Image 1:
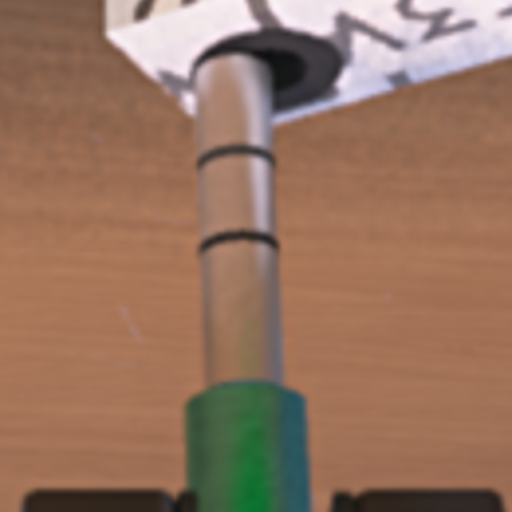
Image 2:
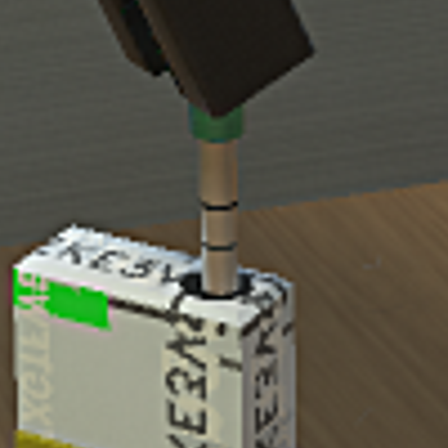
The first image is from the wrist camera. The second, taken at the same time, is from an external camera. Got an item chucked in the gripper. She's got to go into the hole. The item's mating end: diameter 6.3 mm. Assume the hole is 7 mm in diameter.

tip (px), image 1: (231, 66)
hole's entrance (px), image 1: (266, 70)
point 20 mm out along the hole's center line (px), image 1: (277, 290)
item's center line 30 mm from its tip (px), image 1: (245, 405)
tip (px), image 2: (220, 291)
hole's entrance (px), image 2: (216, 284)
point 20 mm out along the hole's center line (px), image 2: (214, 178)
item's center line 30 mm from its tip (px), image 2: (217, 130)
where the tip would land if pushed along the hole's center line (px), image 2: (220, 292)
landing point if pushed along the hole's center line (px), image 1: (231, 65)

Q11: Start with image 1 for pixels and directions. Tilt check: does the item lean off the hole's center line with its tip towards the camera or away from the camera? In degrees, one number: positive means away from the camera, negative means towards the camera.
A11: 0

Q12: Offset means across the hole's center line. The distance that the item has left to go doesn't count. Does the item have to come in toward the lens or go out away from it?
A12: out

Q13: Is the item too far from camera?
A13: No
